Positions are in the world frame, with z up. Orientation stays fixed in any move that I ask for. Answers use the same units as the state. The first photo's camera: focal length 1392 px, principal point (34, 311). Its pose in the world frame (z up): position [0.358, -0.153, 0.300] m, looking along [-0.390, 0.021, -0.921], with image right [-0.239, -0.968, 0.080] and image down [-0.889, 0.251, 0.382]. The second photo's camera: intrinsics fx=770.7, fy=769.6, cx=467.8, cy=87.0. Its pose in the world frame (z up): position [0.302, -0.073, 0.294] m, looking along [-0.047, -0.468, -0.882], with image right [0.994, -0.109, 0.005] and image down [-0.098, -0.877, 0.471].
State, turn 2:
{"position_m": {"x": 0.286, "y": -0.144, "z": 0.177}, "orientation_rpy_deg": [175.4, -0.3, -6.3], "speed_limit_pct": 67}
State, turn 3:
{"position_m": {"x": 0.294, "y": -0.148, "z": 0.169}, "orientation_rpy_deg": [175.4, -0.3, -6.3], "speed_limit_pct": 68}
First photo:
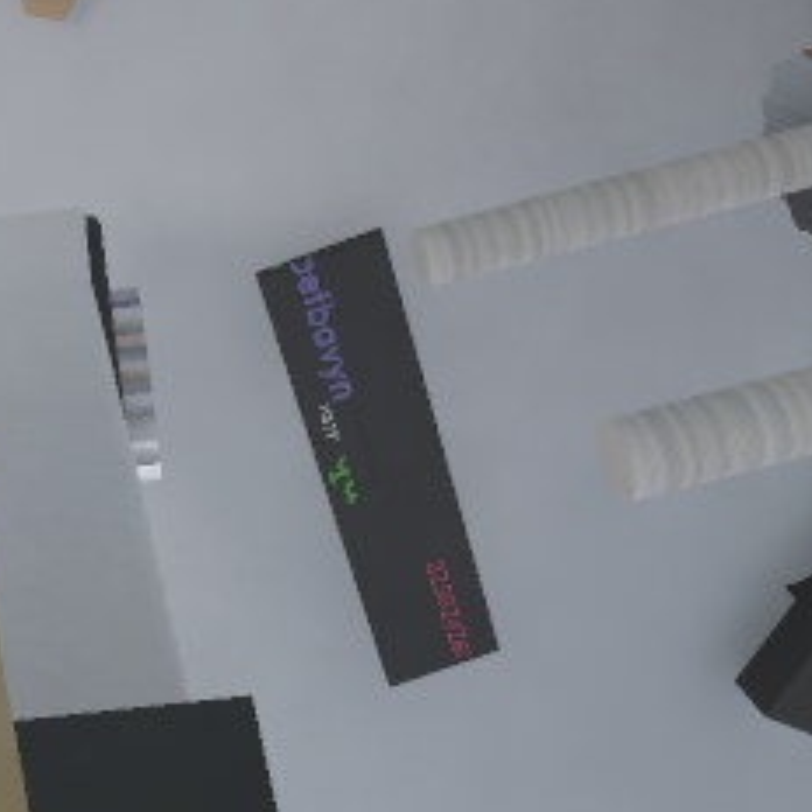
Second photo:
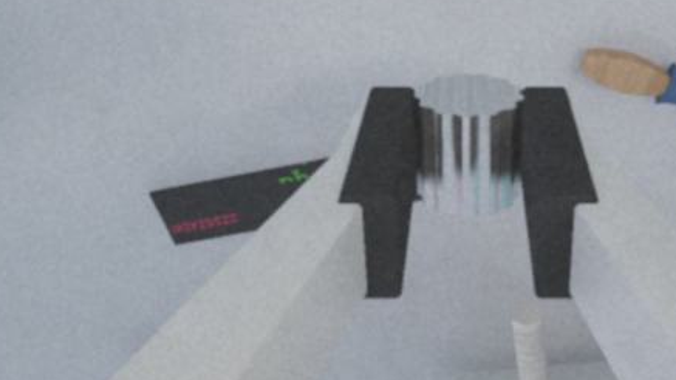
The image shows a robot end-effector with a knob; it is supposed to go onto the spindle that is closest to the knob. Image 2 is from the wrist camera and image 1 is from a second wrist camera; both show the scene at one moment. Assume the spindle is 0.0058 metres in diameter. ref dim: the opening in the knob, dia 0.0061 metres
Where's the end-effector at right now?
{"x": 0.294, "y": -0.148, "z": 0.169}
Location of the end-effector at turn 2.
{"x": 0.286, "y": -0.144, "z": 0.177}
